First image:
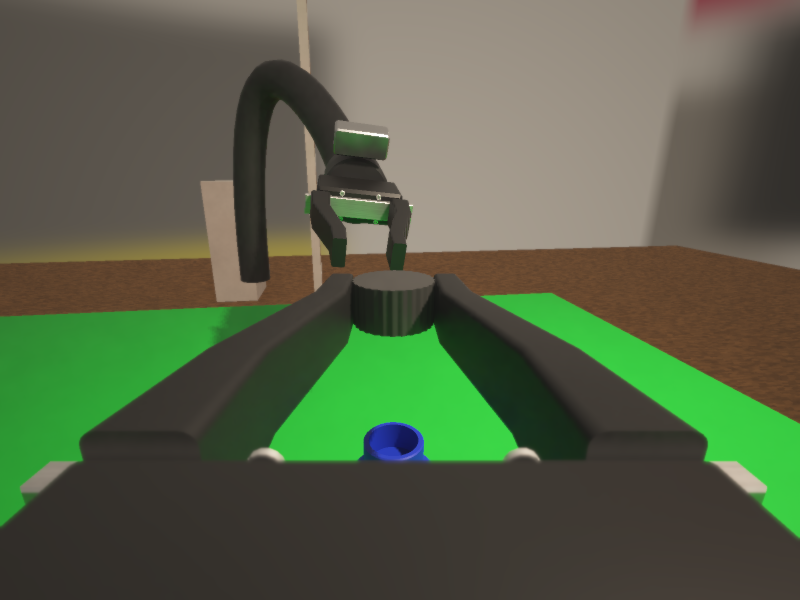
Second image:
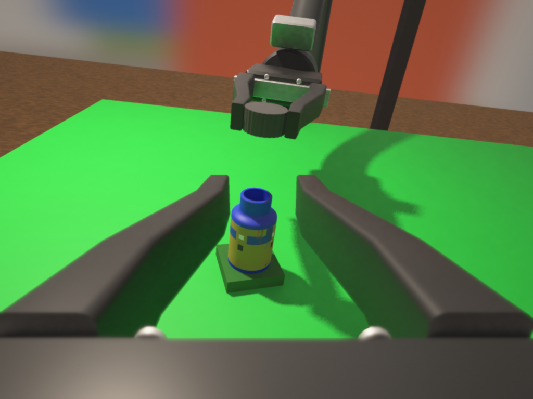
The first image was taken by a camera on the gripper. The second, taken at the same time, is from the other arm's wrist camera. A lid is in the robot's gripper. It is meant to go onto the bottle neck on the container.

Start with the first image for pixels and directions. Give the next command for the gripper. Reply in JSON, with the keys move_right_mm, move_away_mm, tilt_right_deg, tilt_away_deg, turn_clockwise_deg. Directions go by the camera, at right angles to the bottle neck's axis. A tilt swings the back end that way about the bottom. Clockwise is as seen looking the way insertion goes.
{"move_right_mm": -0.1, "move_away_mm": -0.1, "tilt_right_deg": 0, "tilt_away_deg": 0, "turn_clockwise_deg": 0}
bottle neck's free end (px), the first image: [393, 439]
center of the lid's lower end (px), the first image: [393, 321]
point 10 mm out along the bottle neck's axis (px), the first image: [393, 420]
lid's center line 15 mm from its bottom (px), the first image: [393, 287]
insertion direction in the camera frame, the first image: [0.00, 0.96, 0.29]
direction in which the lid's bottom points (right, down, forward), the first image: [0.00, 0.96, 0.30]
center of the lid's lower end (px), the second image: [263, 130]
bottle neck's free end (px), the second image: [256, 194]
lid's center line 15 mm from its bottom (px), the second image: [265, 111]
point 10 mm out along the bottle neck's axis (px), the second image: [257, 184]
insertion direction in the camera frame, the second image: [-0.11, 0.87, 0.49]
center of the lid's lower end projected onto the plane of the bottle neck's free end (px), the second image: [256, 194]
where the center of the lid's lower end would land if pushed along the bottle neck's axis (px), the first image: [393, 439]
